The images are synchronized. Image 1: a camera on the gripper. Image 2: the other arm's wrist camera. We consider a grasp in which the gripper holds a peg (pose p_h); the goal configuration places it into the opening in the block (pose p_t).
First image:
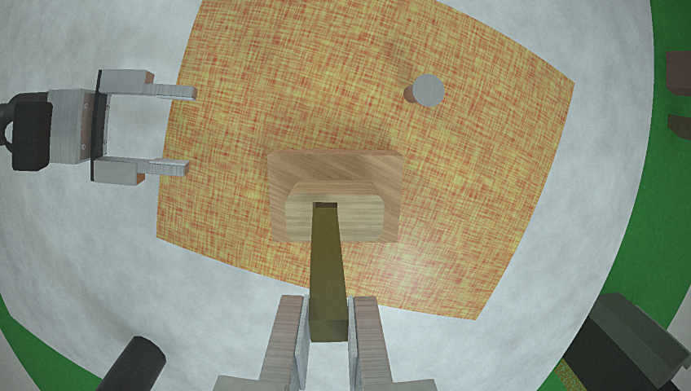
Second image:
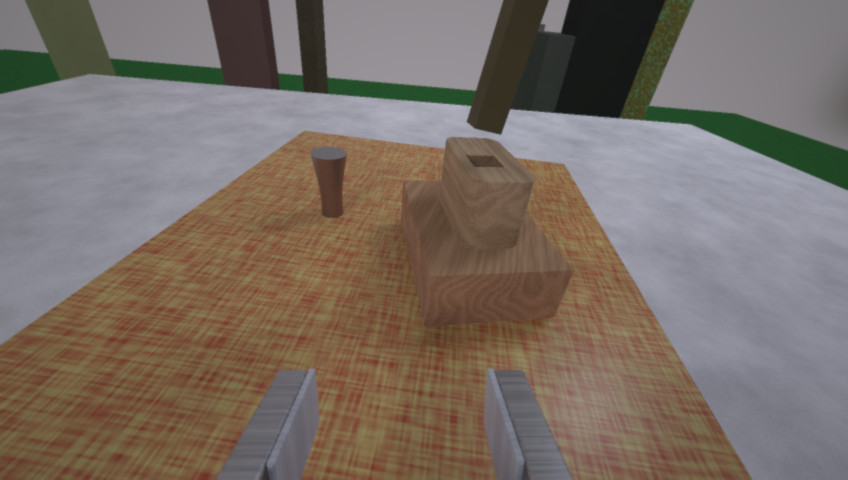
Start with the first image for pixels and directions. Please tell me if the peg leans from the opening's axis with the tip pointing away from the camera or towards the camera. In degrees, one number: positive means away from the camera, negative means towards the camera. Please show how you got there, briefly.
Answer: Tip at [324, 218]
50 mm back along its center line: [326, 269]
If it were straight, that would be at [320, 254]
The difference has a component of 14.3 px away from the camera
At about 1.75 px/mm, that's 14.3 / 1.75 = 8.2 mm
Its back end leans asin(8.2 / 50) = 9° that way, so its tip points towards the camera
Final answer: -9

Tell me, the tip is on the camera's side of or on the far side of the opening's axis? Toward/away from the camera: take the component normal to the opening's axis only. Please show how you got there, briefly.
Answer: The first image: tip at [324, 218], opening at [324, 213]
The second image: tip at [483, 128], opening at [484, 161]
Let g be the gap along the axis, d the offset away from the first image's camera, and s the offset to the right in the first image
s ≈ 0.4 mm
In the first image it looks 2.6 mm out along the axis: 0.35 g + 0.94 d = 2.6
In the second image it looks 17.0 mm out along the axis: 0.94 g + 0.09 d + 0.33 s = 17.0
Solving: g = 18.3 mm, d = -4.1 mm
Final answer: camera's side

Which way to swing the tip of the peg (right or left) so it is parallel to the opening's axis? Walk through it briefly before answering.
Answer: Tip at [324, 218]
50 mm back along its center line: [326, 269]
If it were straight, that would be at [320, 254]
The difference has a component of 7.6 px right
At about 2.04 px/mm, that's 7.6 / 2.04 = 3.7 mm
Its back end leans asin(3.7 / 50) = 4° that way, so its tip points left
Final answer: right

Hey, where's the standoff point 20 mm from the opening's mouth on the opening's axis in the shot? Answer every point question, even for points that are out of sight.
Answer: [323, 224]

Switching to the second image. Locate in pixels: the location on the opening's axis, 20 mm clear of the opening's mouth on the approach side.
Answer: [491, 125]

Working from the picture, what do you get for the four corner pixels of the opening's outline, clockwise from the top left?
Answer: [465, 155], [493, 155], [504, 167], [474, 166]

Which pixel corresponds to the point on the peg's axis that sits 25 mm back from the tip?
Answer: [499, 79]

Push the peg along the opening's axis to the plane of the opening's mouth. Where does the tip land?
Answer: [477, 160]

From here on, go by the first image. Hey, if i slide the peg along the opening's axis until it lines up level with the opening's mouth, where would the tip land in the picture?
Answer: [326, 208]

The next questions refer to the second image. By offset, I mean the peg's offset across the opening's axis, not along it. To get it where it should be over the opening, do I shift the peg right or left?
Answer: right

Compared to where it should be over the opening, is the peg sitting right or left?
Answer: left
